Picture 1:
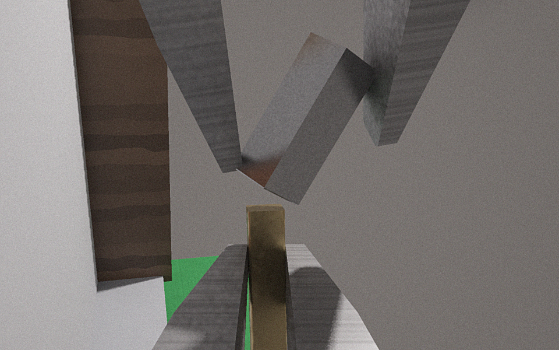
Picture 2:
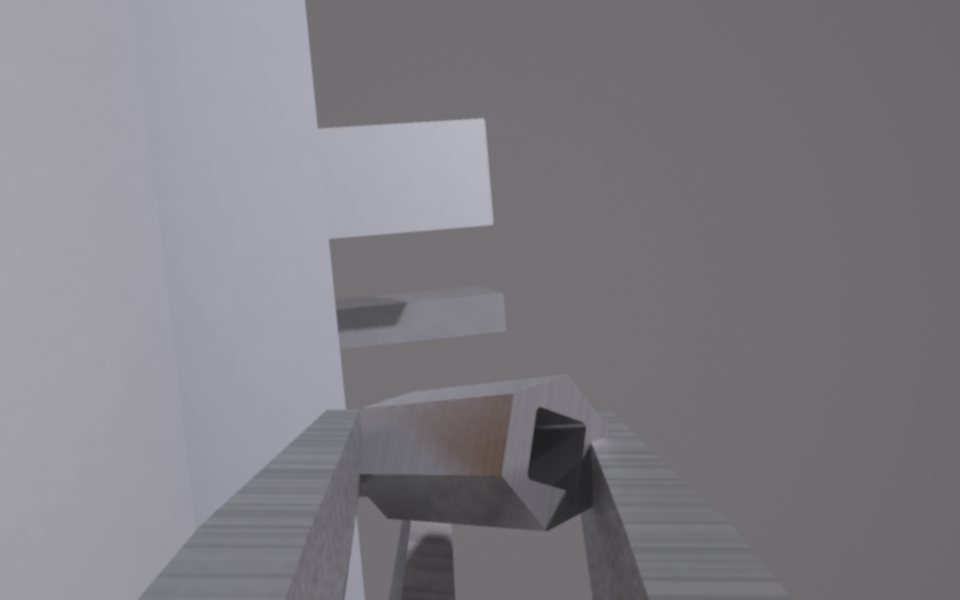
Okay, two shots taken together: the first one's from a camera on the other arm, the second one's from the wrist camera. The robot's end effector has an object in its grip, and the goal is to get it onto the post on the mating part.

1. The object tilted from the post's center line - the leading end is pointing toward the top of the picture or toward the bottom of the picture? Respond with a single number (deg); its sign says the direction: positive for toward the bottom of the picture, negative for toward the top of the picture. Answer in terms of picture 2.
-2
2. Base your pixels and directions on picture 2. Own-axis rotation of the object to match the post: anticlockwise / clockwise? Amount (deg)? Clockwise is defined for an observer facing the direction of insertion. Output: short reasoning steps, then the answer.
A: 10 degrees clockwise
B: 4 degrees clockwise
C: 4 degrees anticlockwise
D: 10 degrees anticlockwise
Across its leading end, its midline runs from (387,514) to (410,395)
Matched to the post, that would run from (396,515) to (401,393)
So it's rolled about 10° clockwise
=> D
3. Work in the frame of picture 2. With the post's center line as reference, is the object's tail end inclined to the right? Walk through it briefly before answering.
Leading end at (399,453)
30 mm back along its center line: (519,451)
If it were straight, that would be at (412,438)
The difference has a component of 111.5 px to the right
At about 7.12 px/mm, that's 111.5 / 7.12 = 15.7 mm
Its tail end leans asin(15.7 / 30) = 32° that way, so its leading end points to the left
=> Yes
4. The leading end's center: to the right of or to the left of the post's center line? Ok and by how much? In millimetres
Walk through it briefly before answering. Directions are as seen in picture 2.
Leading end at (399,453), post at (396,434)
Gap along the axis ≈ 6.6 mm
Pushed straight on, it lands at (396,456)
Its miss has a component of 1.2 px to the right
Scale that way ≈ 5.65 px/mm
Offset = 1.2 / 5.65 = 0.2 mm
=> 0.2 mm right
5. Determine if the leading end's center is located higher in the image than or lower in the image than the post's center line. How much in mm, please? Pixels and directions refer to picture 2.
3.8 mm lower
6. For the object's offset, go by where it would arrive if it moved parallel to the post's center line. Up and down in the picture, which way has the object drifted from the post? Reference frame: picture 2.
Down
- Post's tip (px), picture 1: (264,207)
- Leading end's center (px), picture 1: (266,184)
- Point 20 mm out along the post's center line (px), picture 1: (263,132)
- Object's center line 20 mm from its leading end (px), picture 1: (306,117)
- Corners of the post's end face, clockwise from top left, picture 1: (246,205), (280,203), (285,210), (248,211)
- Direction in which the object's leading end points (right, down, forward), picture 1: [-0.51, 0.86, 0.08]
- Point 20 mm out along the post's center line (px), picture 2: (403,422)
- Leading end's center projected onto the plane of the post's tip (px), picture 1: (267,210)
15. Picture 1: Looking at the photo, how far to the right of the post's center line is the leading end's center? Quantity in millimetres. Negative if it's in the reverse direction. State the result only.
0.6
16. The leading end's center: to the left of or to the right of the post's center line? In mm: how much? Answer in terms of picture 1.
0.6 mm right
